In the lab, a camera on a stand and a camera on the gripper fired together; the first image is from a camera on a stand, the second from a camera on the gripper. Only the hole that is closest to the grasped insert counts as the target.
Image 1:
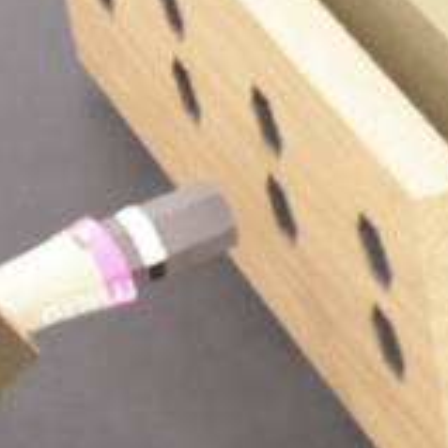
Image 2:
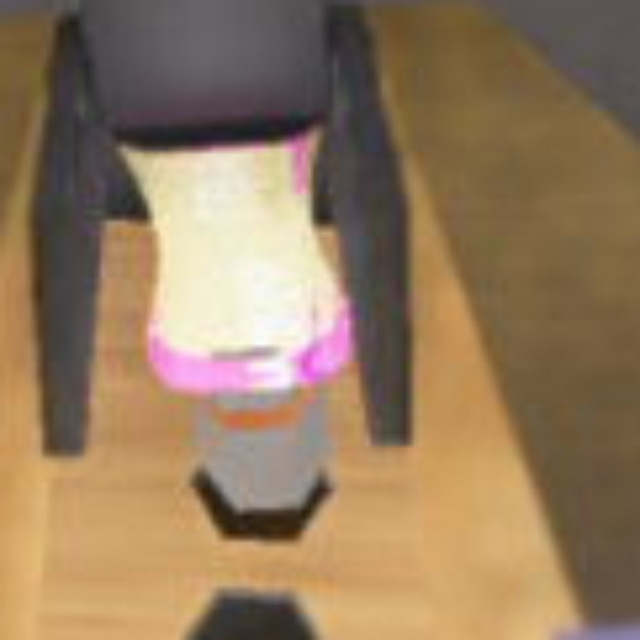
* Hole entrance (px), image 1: [281, 210]
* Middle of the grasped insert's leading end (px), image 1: [223, 211]
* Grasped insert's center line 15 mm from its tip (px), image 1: [94, 266]
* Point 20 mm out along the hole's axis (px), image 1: [103, 266]
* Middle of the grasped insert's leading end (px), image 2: [265, 461]
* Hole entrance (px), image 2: [261, 482]
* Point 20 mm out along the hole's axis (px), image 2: [256, 312]
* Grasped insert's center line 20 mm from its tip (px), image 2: [238, 256]
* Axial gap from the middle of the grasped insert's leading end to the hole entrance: 6.2 mm
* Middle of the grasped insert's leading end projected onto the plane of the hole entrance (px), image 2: [267, 509]
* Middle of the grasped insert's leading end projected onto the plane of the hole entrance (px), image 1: [277, 194]
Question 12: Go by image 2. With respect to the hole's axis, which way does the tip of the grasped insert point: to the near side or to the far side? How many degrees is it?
4.6° to the near side
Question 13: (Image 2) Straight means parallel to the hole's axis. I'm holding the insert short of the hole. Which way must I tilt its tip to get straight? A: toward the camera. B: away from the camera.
B
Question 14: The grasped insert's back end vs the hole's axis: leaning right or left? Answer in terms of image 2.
Left
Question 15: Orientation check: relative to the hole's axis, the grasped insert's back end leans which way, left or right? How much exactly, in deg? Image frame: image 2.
3.4° left
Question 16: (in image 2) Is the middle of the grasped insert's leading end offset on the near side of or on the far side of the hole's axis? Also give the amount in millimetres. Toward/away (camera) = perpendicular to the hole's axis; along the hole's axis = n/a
1.9 mm to the near side
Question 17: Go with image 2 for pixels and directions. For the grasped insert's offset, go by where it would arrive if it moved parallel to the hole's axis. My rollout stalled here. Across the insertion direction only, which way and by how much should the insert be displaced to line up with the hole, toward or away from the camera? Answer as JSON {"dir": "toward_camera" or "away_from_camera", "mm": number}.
{"dir": "away_from_camera", "mm": 1.9}
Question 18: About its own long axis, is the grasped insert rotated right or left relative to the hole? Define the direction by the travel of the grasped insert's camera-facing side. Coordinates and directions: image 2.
Right
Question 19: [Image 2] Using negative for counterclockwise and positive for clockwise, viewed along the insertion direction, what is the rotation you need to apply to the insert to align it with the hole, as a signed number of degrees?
+5.3°
